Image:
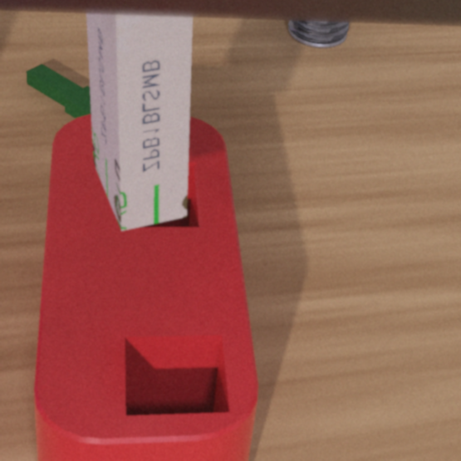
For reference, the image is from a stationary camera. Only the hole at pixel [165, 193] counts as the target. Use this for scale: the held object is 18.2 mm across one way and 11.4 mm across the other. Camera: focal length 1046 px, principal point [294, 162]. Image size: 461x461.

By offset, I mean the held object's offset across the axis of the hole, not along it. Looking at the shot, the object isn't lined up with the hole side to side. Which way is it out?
Left
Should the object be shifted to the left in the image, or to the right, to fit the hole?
It should be shifted to the right.
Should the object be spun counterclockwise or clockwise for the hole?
Clockwise
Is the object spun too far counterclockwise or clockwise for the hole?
Counterclockwise
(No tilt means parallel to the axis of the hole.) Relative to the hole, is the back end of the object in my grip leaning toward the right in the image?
No
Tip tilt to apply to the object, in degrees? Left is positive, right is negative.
+2°
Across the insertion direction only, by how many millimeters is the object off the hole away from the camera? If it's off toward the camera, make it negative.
-27 mm
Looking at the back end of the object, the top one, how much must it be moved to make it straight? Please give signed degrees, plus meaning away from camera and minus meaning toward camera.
+2°
